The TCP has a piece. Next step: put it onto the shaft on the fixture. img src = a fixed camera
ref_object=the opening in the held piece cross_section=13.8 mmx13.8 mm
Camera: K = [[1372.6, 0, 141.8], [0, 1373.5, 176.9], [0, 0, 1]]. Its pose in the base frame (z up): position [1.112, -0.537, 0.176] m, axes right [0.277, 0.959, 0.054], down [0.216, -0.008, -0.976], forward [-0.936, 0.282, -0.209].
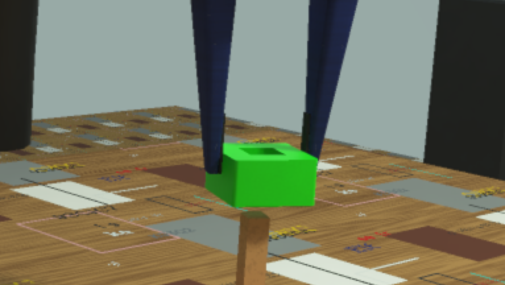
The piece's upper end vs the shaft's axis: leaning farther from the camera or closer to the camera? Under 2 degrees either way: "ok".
ok

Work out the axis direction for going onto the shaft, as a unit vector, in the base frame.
[0.00, 0.00, -1.00]

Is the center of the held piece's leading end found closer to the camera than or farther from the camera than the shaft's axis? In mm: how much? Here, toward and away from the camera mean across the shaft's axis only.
0 mm

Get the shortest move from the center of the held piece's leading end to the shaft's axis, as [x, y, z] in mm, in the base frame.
[0.0, -0.8, 0.0]

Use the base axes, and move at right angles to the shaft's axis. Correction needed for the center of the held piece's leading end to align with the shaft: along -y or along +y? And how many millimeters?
1 mm -y
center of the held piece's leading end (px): (258,196)
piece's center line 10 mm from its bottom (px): (260,170)
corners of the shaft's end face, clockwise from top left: (243,211), (260,211), (267,215), (249,216)
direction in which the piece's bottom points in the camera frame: [-0.05, 0.98, 0.21]
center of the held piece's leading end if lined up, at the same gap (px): (256,197)
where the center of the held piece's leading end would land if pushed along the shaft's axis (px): (257,213)
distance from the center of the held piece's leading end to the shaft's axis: 1 mm
